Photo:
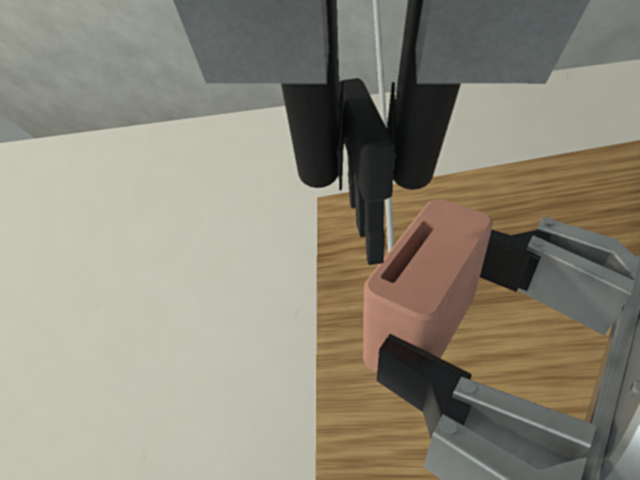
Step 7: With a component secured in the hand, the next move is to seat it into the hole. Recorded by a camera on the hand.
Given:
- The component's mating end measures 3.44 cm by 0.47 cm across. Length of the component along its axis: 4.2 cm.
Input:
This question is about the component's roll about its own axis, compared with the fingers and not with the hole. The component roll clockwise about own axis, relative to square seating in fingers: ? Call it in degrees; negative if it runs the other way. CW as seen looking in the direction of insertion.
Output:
-12
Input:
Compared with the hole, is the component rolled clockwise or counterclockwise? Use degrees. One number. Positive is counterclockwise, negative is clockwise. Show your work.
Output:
Across its leading end, its midline runs from [358, 231] to [372, 229]
Matched to the hole, that would run from [359, 228] to [372, 233]
So it's rolled about 42° counterclockwise
Answer: +42
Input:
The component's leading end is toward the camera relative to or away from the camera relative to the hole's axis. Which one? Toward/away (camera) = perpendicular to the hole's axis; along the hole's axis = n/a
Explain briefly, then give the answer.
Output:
Leading end at [365, 230], hole at [409, 249]
Gap along the axis ≈ 21.2 mm
Pushed straight in, it lands at [364, 276]
Its miss has a component of 29.1 px toward the camera
Scale that way ≈ 2.01 px/mm
Offset = 29.1 / 2.01 = 14.5 mm
Answer: Toward
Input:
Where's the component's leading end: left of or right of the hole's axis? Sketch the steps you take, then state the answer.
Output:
Leading end at [365, 230], hole at [409, 249]
Gap along the axis ≈ 21.2 mm
Pushed straight in, it lands at [364, 276]
Its miss has a component of 43.1 px left
Scale that way ≈ 2.84 px/mm
Offset = 43.1 / 2.84 = 15.2 mm
Answer: Left
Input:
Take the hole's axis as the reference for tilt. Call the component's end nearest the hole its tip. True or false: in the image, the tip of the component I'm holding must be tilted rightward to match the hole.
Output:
False
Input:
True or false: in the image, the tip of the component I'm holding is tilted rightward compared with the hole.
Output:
True
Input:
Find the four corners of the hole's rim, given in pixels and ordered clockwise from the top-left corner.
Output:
[423, 220], [436, 224], [394, 283], [379, 277]
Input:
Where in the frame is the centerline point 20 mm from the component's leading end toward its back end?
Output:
[364, 178]
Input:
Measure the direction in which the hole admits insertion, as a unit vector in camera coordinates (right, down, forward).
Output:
[0.06, 0.73, 0.68]
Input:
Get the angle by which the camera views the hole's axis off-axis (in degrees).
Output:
46
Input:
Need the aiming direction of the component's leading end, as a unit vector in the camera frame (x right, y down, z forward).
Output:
[0.08, 0.74, 0.67]
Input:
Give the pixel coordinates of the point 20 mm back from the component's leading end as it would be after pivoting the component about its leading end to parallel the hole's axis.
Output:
[366, 179]
